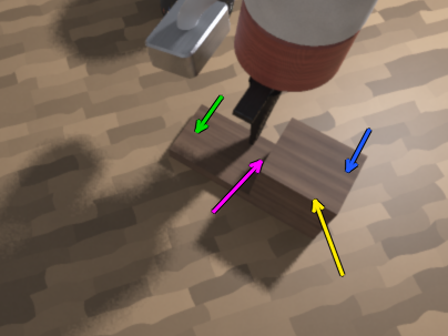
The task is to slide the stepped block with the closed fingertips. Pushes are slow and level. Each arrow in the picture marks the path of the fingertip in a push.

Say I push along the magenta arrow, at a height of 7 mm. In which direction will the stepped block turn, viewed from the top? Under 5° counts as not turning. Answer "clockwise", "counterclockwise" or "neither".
clockwise
